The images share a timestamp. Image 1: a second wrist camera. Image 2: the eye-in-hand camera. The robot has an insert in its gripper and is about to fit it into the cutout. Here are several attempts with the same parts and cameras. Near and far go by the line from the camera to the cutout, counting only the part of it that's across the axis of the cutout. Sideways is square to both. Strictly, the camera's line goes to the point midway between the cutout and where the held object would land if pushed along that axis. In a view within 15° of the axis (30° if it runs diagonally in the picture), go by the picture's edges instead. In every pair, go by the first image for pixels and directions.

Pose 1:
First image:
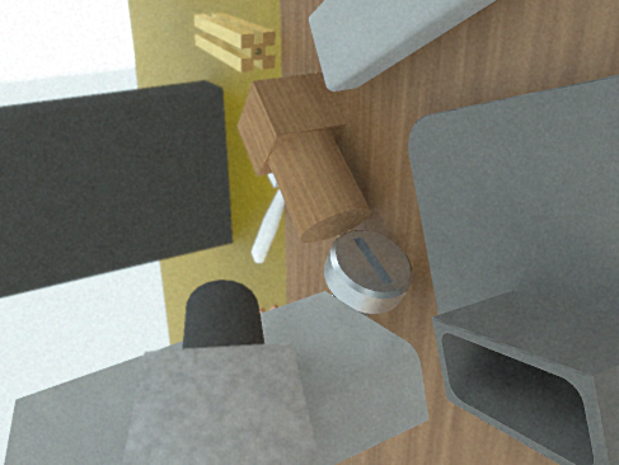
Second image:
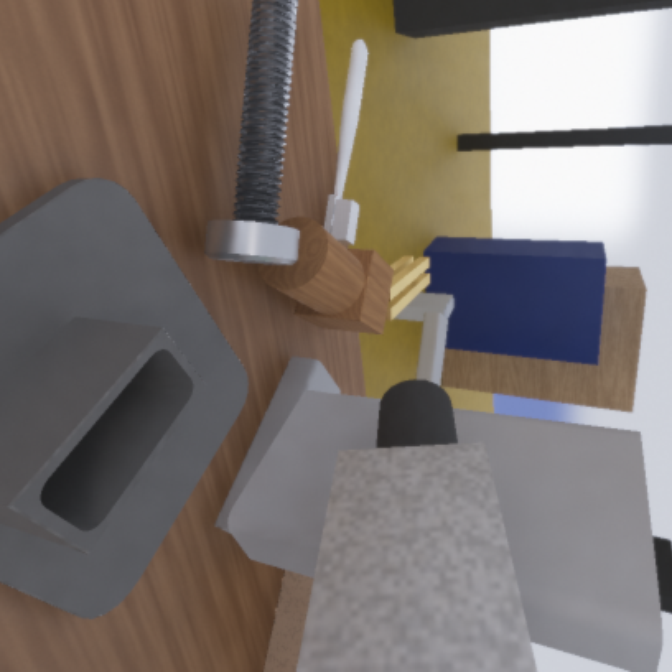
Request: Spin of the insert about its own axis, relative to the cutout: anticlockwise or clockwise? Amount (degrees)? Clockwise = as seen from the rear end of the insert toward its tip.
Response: clockwise, 7°
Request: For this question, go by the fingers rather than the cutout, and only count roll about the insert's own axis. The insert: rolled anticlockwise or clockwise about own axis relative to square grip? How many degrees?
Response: anticlockwise, 14°
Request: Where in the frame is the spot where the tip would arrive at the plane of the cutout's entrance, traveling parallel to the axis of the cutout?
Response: (470,313)
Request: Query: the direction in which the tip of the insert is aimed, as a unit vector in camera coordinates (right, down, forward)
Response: [0.93, -0.22, 0.28]
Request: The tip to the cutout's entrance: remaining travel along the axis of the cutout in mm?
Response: 28 mm

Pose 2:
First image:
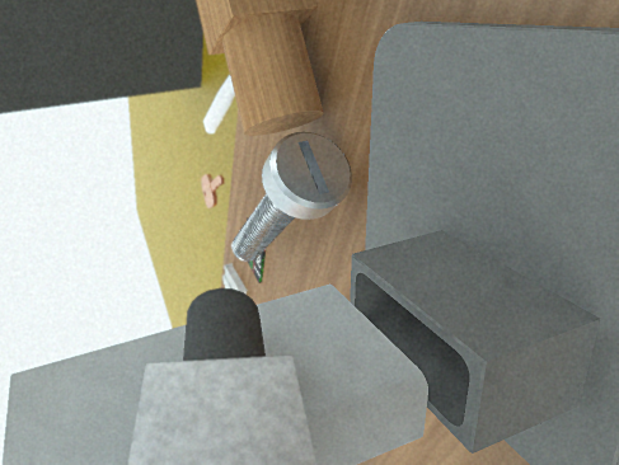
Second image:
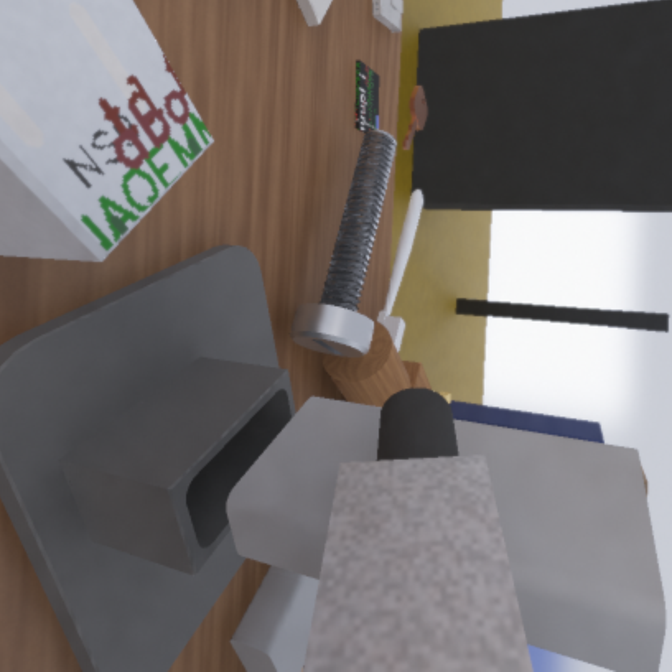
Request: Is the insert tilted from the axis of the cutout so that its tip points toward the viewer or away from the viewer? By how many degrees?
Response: 0°
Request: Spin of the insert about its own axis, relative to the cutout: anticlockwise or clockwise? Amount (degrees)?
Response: 0°
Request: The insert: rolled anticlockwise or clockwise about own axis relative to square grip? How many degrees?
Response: 0°
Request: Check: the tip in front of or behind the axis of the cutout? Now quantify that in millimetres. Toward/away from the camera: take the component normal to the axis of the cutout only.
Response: 0 mm
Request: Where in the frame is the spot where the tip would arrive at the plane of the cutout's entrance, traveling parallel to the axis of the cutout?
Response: (402,340)
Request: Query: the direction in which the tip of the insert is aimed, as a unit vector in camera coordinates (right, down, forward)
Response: [0.94, -0.17, 0.28]
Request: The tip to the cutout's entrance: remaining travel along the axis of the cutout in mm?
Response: 9 mm

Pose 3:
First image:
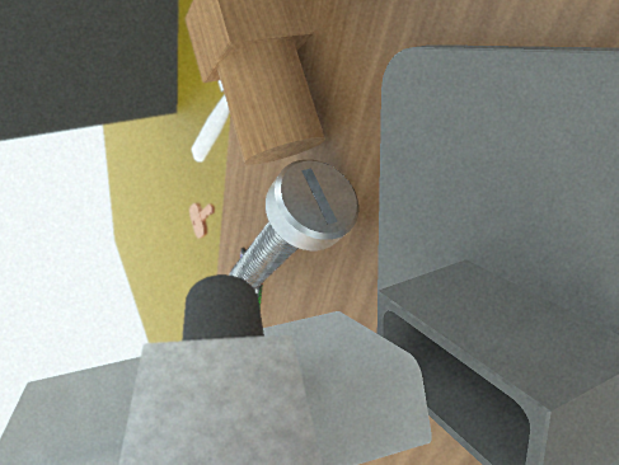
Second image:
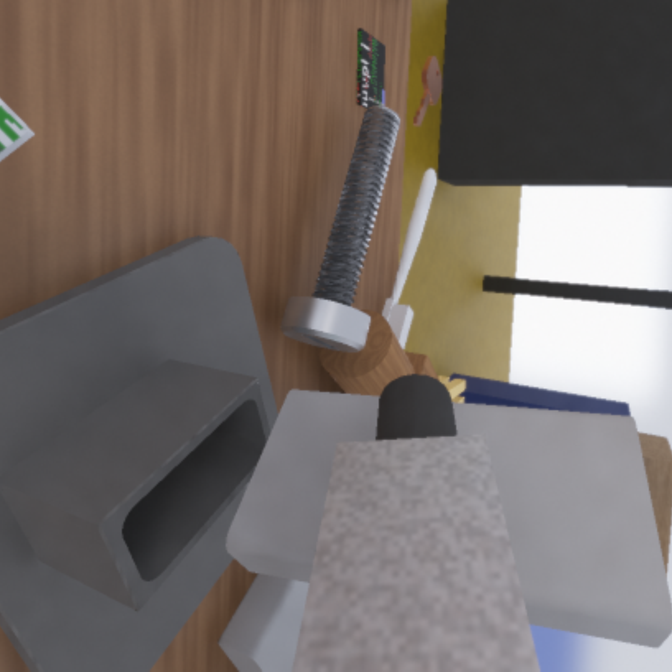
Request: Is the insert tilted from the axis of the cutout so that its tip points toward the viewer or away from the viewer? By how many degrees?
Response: toward, 6°
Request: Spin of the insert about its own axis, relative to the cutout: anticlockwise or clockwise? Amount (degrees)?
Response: anticlockwise, 18°
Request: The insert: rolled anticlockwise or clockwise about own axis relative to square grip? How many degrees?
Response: anticlockwise, 21°
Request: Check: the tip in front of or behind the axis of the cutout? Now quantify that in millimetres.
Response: behind, 3 mm
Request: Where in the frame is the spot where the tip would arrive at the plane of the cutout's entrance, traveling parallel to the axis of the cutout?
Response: (414,350)
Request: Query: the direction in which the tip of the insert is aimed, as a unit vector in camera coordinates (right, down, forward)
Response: [0.97, -0.15, 0.19]
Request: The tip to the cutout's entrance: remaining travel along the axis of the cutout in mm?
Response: 10 mm

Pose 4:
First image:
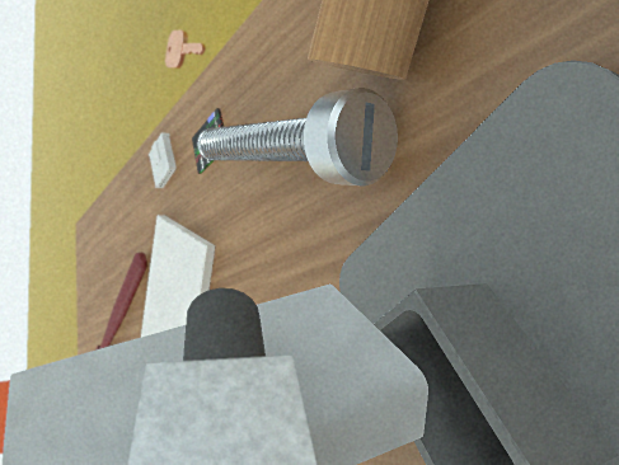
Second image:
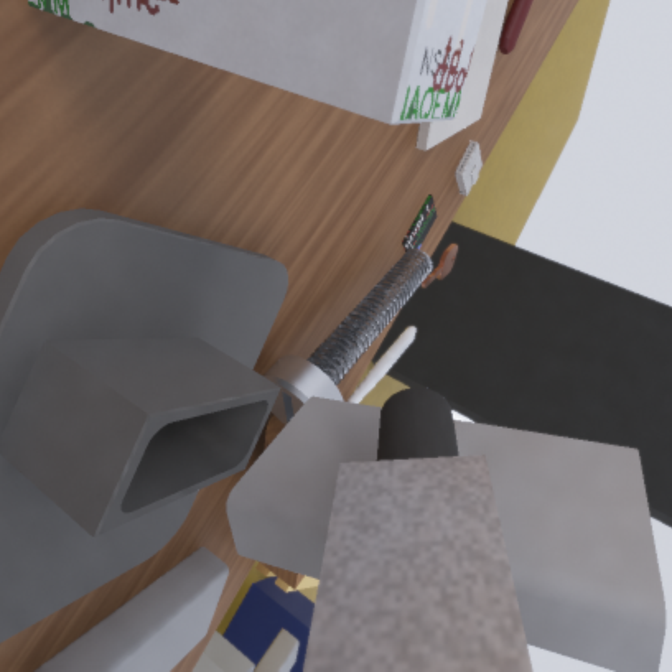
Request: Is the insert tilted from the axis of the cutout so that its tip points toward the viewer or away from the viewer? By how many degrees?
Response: toward, 19°
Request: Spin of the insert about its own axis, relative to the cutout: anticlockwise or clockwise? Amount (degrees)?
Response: anticlockwise, 28°
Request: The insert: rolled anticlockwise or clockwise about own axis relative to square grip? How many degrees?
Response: 0°
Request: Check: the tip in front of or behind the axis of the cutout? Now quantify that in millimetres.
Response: behind, 2 mm
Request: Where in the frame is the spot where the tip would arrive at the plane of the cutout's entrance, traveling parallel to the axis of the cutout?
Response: (405,345)
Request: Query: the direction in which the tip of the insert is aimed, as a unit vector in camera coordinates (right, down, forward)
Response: [0.94, -0.17, 0.28]
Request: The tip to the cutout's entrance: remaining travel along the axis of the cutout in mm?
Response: 12 mm

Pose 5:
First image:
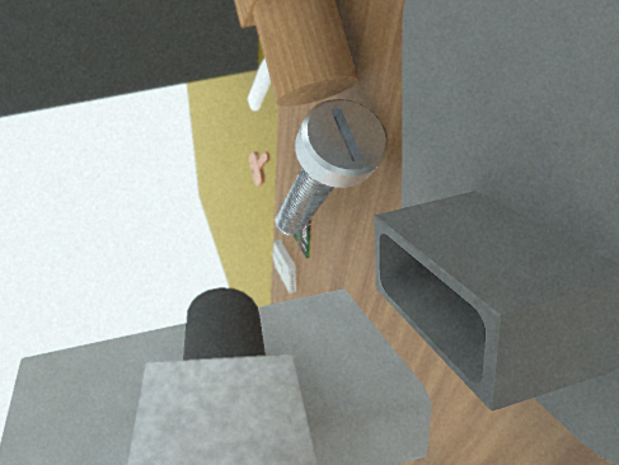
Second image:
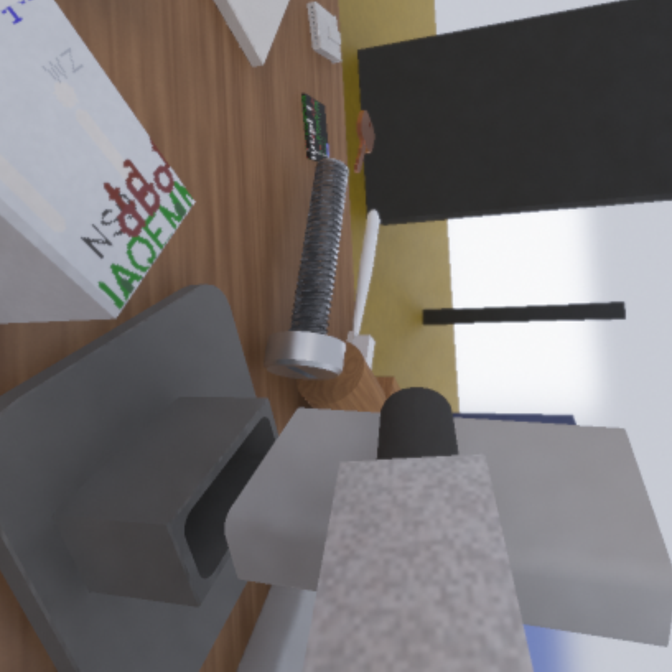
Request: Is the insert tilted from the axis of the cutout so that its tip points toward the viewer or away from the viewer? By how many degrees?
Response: away, 2°
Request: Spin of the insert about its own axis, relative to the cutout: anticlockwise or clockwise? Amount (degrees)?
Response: 0°
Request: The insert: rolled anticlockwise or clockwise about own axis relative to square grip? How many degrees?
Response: 0°
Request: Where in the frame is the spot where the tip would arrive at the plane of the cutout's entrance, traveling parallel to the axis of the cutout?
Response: (438,344)
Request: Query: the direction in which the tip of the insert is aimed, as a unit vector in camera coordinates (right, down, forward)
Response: [0.97, -0.15, 0.17]
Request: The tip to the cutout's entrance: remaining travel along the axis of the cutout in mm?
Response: 14 mm
